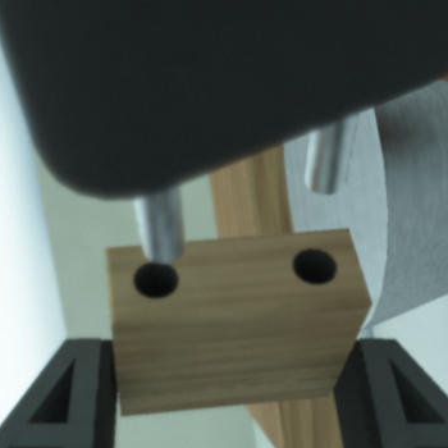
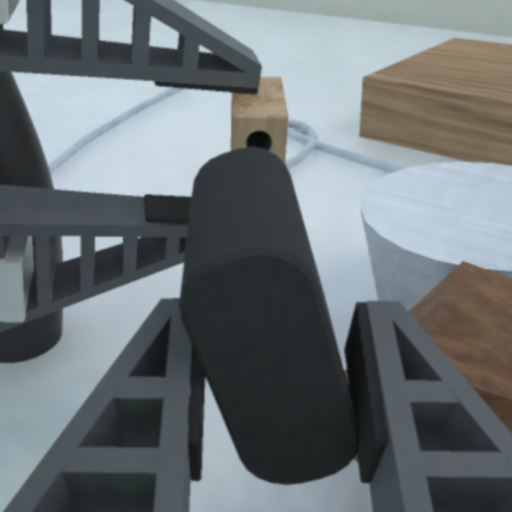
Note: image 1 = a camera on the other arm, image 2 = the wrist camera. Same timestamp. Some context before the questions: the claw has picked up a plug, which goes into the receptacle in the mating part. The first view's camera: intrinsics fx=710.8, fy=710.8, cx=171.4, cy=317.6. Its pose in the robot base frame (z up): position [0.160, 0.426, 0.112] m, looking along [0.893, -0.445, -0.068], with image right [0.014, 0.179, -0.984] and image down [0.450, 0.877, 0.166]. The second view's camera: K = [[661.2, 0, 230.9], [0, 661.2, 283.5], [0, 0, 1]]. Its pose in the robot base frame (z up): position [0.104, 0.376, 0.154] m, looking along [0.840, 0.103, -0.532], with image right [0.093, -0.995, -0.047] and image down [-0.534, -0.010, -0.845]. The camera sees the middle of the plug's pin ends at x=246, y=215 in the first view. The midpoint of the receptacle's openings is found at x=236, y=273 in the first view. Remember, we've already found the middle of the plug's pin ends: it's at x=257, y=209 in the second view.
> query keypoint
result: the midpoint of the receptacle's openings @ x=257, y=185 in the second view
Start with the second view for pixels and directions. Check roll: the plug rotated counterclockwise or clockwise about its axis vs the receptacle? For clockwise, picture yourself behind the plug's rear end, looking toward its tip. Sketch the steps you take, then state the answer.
Across its tip, its midline runs from x=247, y=212 to x=267, y=206
Matched to the receptacle, that would run from x=246, y=209 to x=267, y=210
So it's rolled about 18° counterclockwise
Final answer: counterclockwise

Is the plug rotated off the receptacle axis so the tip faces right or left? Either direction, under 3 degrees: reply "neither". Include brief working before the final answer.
Tip at x=257, y=209
50 mm back along its center line: x=273, y=359
If it were straight, that would be at x=268, y=386
The difference has a component of 6.7 px right
At about 7.46 px/mm, that's 6.7 / 7.46 = 0.9 mm
Its rear end leans asin(0.9 / 50) = 1° that way, so its tip points left
Final answer: neither

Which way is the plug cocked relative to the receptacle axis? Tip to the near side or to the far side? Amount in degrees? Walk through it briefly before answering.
Tip at x=257, y=209
50 mm back along its center line: x=273, y=359
If it were straight, that would be at x=268, y=386
The difference has a component of 25.4 px to the near side
At about 5.53 px/mm, that's 25.4 / 5.53 = 4.6 mm
Its rear end leans asin(4.6 / 50) = 5° that way, so its tip points to the far side
Final answer: 5 degrees to the far side

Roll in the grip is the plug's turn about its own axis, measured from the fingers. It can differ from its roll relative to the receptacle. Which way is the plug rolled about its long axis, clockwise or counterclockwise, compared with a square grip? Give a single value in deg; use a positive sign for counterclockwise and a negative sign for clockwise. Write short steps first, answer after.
Across its tip, its midline runs from x=247, y=212 to x=267, y=206
Square in the fingers, that would run from x=246, y=209 to x=267, y=210
So it's rolled about 18° counterclockwise
Final answer: 18

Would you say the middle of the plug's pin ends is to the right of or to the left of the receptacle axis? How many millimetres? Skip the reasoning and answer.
0.3 mm left
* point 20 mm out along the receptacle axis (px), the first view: x=255, y=148
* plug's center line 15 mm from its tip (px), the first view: x=248, y=103
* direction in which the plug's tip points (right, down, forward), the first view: [0.08, 0.53, 0.84]
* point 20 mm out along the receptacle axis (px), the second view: x=260, y=233
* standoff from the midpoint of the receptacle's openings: 10.7 mm
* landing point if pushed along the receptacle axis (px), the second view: x=255, y=185
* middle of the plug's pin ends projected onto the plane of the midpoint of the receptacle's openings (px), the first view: x=237, y=274

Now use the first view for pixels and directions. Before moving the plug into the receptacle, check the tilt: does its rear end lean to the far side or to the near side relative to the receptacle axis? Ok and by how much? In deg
1 degree to the near side
